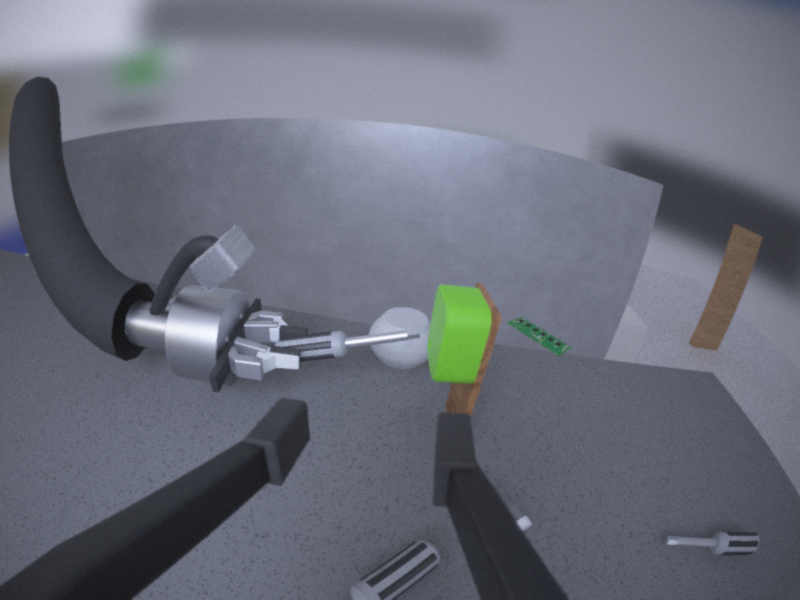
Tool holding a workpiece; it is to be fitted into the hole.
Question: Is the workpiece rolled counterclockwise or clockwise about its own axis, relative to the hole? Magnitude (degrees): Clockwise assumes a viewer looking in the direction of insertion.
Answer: Can't tell exactly from this view: somewhere between 25° clockwise and 20° counterclockwise. A closer look or another angle would help.
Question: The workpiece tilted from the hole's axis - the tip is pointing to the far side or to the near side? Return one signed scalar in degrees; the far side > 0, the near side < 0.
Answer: -8
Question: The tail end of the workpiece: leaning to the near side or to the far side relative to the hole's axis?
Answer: far side
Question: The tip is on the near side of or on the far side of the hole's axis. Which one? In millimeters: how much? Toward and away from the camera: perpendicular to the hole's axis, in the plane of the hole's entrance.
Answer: Hard to tell from this view: probably between 13.0 mm to the near side and 5.0 mm to the far side. A closer look or another angle would help.
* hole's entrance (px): (429, 344)
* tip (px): (419, 333)
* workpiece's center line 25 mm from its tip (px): (388, 337)
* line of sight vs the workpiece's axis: 89°
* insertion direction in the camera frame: [0.99, 0.09, 0.06]
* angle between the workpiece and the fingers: 16°
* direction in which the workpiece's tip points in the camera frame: [0.99, -0.14, -0.06]
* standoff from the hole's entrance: 9.5 mm
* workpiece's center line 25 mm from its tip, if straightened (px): (388, 330)
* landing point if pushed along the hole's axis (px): (431, 334)
